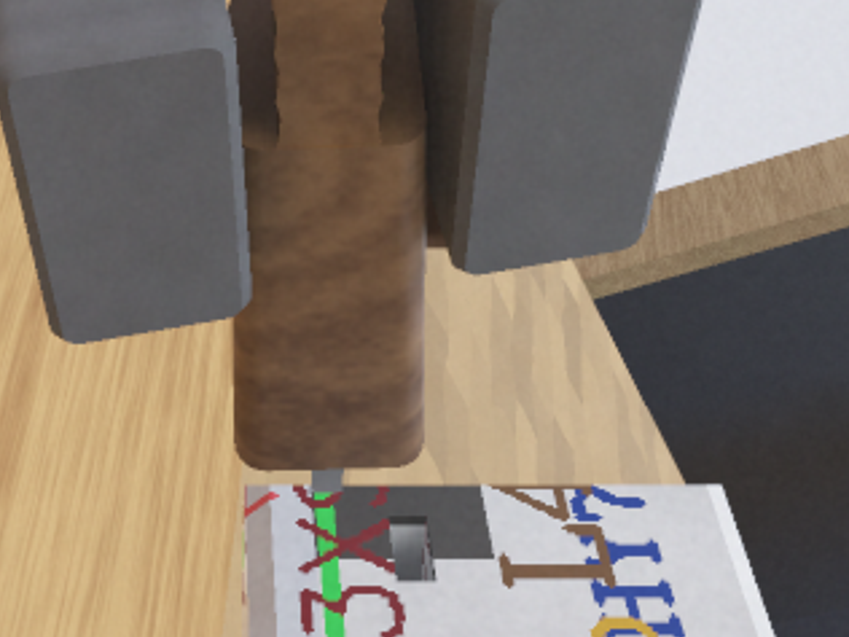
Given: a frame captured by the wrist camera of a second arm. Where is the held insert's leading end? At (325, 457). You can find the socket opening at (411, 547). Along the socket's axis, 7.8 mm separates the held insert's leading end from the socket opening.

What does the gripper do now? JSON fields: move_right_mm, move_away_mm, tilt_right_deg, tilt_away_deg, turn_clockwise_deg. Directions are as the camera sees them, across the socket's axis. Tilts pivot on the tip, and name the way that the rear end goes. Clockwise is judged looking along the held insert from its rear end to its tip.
{"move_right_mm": 5.3, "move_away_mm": 1.3, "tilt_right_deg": 1, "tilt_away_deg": 21, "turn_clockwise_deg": -1}
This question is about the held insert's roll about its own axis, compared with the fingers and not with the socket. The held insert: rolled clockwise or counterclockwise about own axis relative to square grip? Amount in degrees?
Clockwise, 9°
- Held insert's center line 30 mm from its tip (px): (324, 159)
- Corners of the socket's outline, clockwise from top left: (388, 515), (426, 515), (436, 581), (396, 581)
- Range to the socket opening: 11.2 cm
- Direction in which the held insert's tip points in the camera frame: [0.06, 0.66, 0.74]
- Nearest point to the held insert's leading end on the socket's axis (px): (419, 450)
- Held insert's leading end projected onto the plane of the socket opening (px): (321, 555)
